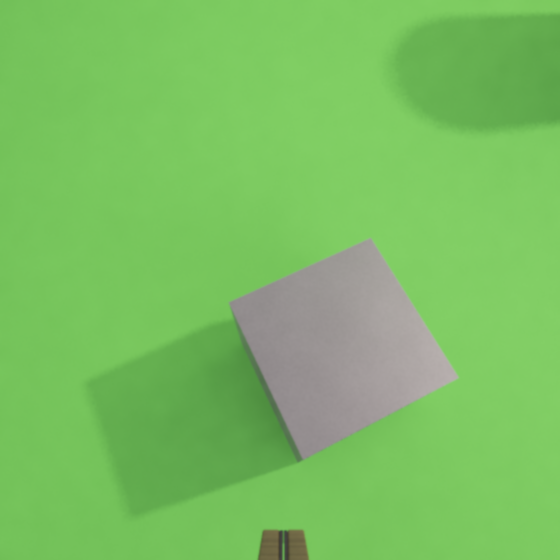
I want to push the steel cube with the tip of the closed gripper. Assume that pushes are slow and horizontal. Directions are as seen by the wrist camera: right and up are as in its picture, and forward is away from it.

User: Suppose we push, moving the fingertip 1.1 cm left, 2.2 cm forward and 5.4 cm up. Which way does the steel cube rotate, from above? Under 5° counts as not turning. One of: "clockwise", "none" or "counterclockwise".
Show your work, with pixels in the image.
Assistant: The push goes from (283, 545) to (245, 328).
In the image, it goes mostly up.
The center of mass is at (331, 357). Projected to the push's height, it's at (338, 342).
The push's line passes left of the center of mass.
Pushing up, left of the center of mass, turns it clockwise.
Answer: clockwise
